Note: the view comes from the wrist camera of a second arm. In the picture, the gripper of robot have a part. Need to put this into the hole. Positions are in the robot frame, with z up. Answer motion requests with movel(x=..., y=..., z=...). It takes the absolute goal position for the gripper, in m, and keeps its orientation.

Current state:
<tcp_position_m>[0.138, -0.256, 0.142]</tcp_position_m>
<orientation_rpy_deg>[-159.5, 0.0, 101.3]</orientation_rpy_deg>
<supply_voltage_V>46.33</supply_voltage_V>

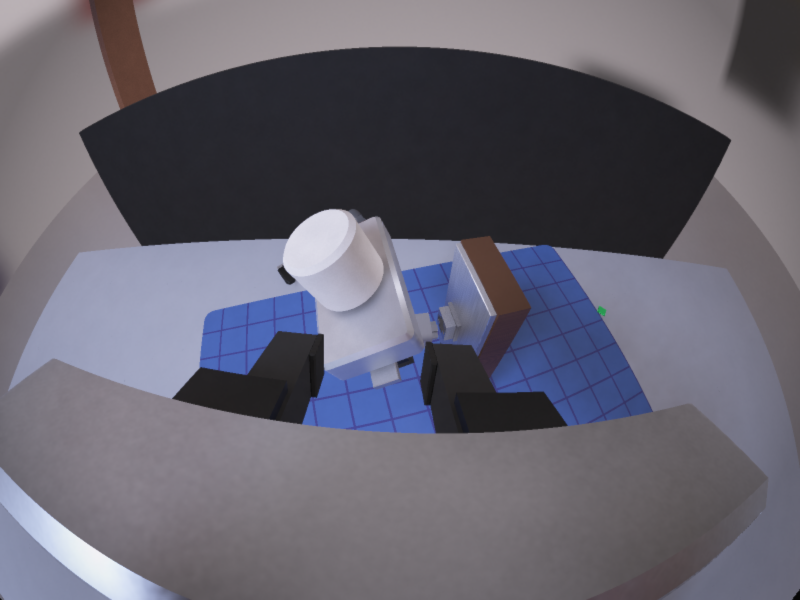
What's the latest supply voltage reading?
46.33 V
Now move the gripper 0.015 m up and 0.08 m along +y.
movel(x=0.138, y=-0.176, z=0.157)
